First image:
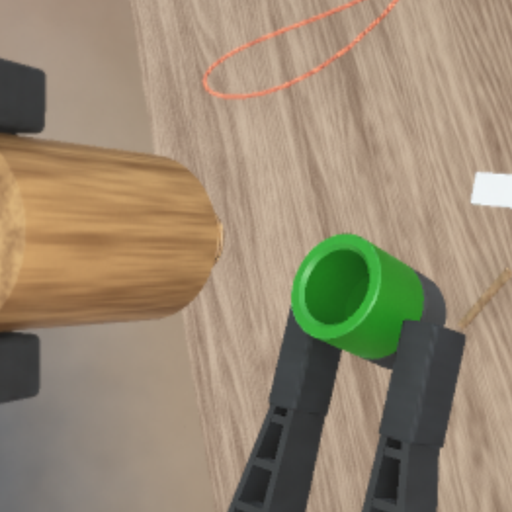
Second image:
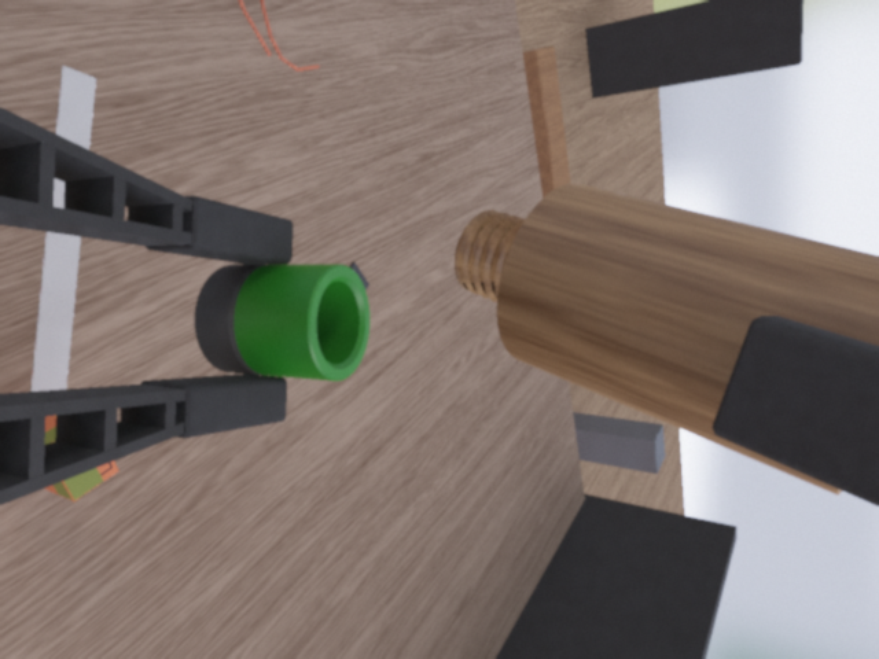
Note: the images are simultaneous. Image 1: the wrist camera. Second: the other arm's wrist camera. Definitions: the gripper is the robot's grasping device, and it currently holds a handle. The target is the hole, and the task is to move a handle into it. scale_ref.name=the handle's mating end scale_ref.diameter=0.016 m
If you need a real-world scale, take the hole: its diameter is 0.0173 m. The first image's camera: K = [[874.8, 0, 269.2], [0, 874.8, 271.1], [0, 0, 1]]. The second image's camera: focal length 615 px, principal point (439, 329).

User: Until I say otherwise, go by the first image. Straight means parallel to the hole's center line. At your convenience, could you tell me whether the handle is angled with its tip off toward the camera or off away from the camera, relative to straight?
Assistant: Away
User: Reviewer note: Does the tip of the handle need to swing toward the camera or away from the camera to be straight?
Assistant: The tip needs to swing 22° toward the camera.
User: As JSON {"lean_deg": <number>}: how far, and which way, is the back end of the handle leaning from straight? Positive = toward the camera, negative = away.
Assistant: {"lean_deg": 22}
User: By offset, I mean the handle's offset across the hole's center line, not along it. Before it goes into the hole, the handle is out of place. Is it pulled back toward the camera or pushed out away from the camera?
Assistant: Pushed out
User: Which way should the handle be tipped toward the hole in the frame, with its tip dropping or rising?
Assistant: dropping
